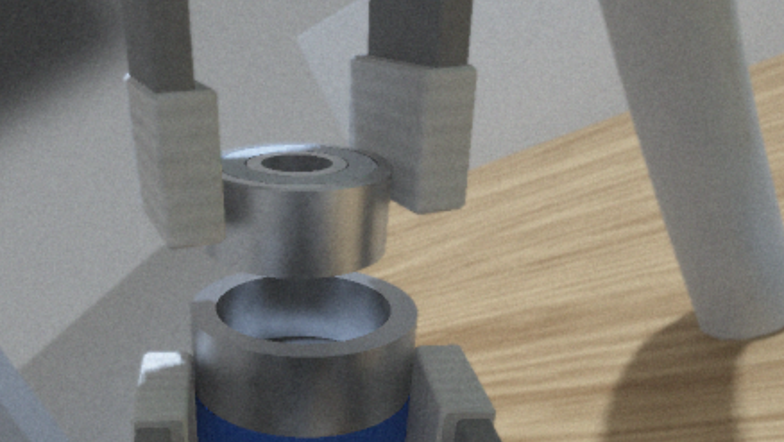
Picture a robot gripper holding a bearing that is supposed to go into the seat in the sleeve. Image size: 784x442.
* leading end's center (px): (294,244)
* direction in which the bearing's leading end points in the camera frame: [0.01, 0.88, 0.47]
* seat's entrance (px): (302,305)
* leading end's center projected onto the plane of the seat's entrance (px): (293,313)
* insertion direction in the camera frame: [0.02, 0.89, 0.45]
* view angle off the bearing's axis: 70°
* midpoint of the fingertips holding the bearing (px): (294,205)
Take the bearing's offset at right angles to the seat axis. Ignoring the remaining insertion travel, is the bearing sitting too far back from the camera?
No.
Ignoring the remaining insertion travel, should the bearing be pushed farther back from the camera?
Yes.
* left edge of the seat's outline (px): (216,304)
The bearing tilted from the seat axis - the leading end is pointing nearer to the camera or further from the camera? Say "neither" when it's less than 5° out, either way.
neither
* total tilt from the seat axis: 1°
